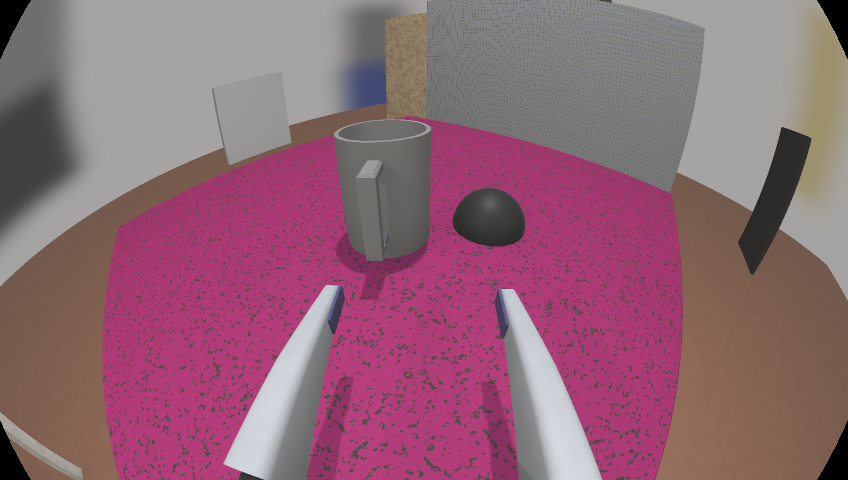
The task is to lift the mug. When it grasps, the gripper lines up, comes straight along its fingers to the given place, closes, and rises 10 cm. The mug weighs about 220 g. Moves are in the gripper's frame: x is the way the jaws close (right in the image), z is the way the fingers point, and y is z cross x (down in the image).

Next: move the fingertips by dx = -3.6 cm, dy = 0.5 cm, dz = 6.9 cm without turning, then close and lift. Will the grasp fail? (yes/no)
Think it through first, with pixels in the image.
Open fingertips: (319, 220) and (420, 221)
Their height above the table: 5.2 cm
Way in: clear.
The fingers overlap it by 0.3 cm from their tips.
Width at the pads: 1.1 cm
Once gripped, the pads press on it head-on.
Weight: about 220 g
Center of mass: (384, 194)
The pads can hold that.
Answer: no
